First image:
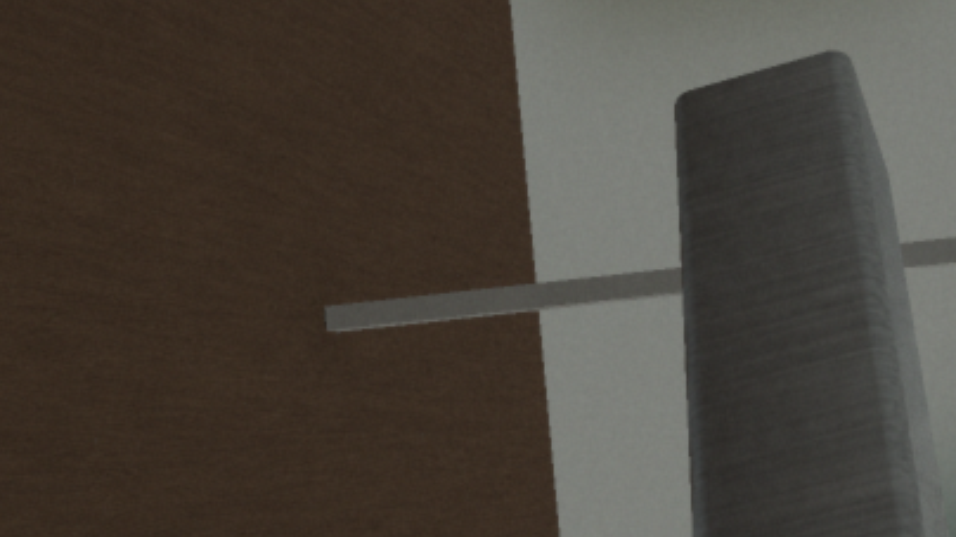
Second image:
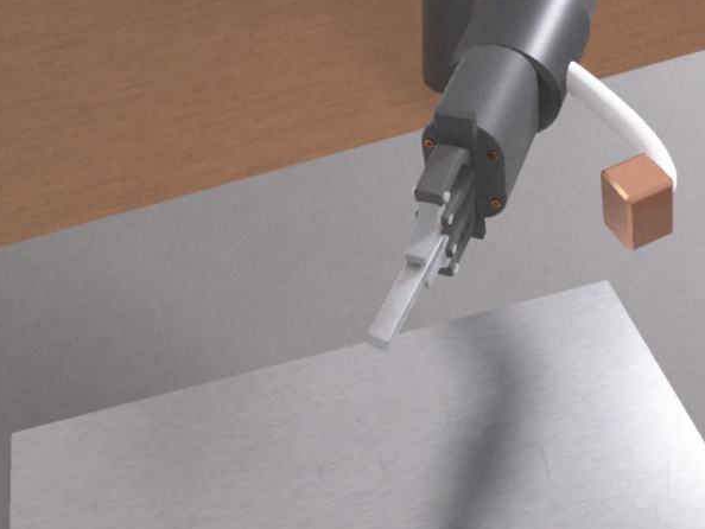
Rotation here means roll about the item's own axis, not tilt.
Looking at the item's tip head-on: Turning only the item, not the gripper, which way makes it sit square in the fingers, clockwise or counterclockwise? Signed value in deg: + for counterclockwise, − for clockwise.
11

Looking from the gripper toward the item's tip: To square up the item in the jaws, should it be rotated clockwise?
Yes
